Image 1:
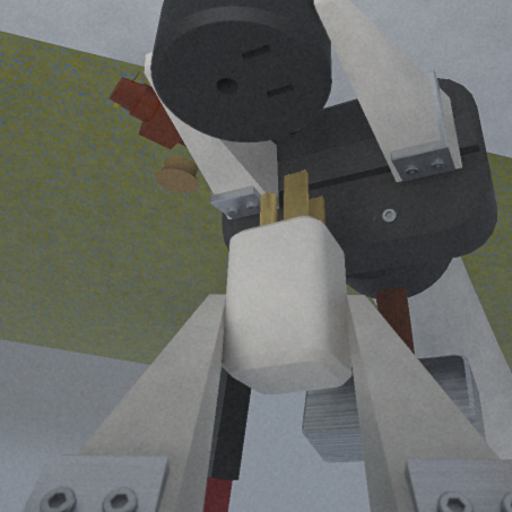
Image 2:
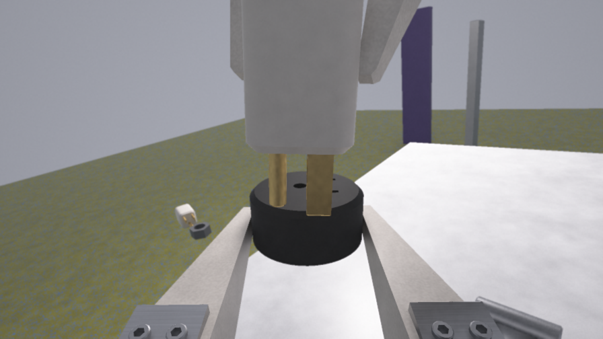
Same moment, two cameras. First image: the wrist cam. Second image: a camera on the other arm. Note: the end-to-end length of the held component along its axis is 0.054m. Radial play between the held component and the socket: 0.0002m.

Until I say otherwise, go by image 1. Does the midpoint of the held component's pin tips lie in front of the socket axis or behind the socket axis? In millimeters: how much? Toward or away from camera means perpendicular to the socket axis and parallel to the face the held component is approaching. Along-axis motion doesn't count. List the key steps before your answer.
Image 1: leading end at (287,191), socket at (249,79)
Image 2: leading end at (299,205), socket at (314,185)
Let g be the gap along the axis, d the offset away from image 1's camera, and s the offset to the right in image 1
s ≈ 11.2 mm
In image 1 it looks 29.4 mm out along the axis: 0.7 g + 0.71 d - 0.04 s = 29.4
In image 2 it looks -5.4 mm out along the axis: 0.93 g - 0.33 d - 0.16 s = -5.4
Solving: g = 8.2 mm, d = 34.0 mm
Final answer: 34.0 mm behind
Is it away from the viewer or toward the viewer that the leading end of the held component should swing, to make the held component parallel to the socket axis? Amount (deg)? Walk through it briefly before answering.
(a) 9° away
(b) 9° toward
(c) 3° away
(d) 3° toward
If it were straight, the held component would be seen about 56° from end-on
It's seen about 53° from end-on
Its tail end leans 56 - 53 = 3° toward the viewer, so its leading end points away from the viewer
Final answer: d
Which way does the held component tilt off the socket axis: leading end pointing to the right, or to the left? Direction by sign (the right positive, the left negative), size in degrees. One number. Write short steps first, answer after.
Leading end at (287,191)
50 mm back along its center line: (287,363)
If it were straight, that would be at (283,366)
The difference has a component of 3.4 px to the right
At about 4.26 px/mm, that's 3.4 / 4.26 = 0.8 mm
Its tail end leans asin(0.8 / 50) = 1° that way, so its leading end points to the left
Final answer: -1
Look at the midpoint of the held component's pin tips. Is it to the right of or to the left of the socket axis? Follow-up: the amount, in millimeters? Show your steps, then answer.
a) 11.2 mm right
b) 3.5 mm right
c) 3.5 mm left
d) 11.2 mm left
Leading end at (287,191), socket at (249,79)
Gap along the axis ≈ 8.3 mm
Pushed straight in, it lands at (288,167)
Its miss has a component of 42.8 px to the right
Scale that way ≈ 3.81 px/mm
Offset = 42.8 / 3.81 = 11.2 mm
Final answer: a
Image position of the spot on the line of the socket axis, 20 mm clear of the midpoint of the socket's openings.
(244,146)
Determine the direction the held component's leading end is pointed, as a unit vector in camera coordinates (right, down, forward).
[0.01, -0.84, 0.54]
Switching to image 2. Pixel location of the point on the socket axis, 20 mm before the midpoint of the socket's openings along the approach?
(314,135)
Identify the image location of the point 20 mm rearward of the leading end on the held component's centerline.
(300,133)
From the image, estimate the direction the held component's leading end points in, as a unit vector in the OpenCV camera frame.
[-0.02, 0.96, 0.28]
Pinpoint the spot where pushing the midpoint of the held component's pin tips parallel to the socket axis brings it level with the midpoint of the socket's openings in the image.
(299,231)
